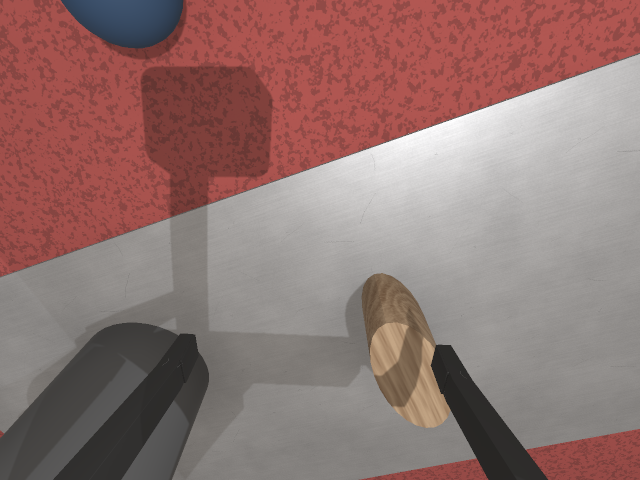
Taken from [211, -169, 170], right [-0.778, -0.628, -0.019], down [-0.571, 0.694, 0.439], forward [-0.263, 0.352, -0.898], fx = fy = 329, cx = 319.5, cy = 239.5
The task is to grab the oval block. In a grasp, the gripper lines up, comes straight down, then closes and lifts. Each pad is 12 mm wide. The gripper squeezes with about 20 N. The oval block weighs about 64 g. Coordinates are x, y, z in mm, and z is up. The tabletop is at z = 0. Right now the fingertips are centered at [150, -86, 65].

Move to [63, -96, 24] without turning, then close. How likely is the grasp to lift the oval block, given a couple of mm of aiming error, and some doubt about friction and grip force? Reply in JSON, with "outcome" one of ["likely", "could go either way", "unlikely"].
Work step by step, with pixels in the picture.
Open fingertips: [358, 356] and [525, 363]
Their height above the table: 24 mm
Way in: clear.
The fingers overlap it by 21 mm from their tips.
Width at the pads: 41 mm
Once gripped, the pads press on it about 10° from head-on.
Weight: about 64 g
Center of mass: [403, 349], 6 mm horizontally from the middle of where it's gripped
The pads can hold that.
Answer: {"outcome": "likely"}
